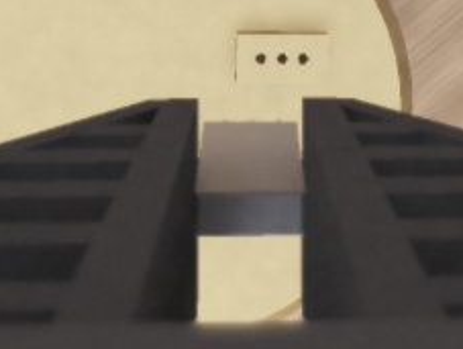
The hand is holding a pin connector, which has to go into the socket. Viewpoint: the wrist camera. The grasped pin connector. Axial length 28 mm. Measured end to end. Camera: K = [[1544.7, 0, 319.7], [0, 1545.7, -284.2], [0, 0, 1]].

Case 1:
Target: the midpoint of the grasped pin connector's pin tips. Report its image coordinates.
[250, 123]
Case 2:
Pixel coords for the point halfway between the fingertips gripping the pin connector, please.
[250, 198]
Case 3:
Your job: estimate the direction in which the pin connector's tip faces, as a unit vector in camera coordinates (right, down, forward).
[-0.04, 0.01, 1.00]
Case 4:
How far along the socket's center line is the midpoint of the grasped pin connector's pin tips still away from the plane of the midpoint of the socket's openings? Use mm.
Unclear when looking along the axis: about 23 to 43 mm. A look from the side would help.
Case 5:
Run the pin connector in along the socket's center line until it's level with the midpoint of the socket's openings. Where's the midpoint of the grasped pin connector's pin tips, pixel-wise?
[230, 48]
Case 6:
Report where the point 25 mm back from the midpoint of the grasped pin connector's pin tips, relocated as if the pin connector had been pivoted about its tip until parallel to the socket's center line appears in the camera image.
[270, 201]
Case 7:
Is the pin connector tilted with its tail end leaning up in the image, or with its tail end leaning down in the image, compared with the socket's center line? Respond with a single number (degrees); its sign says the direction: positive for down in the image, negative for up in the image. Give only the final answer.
0
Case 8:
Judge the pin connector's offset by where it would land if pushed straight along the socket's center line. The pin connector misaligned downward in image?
No
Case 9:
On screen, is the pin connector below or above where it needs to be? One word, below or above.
above
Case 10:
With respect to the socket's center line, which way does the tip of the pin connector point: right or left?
Right
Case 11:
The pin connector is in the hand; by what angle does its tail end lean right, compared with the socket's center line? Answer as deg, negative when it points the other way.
-4
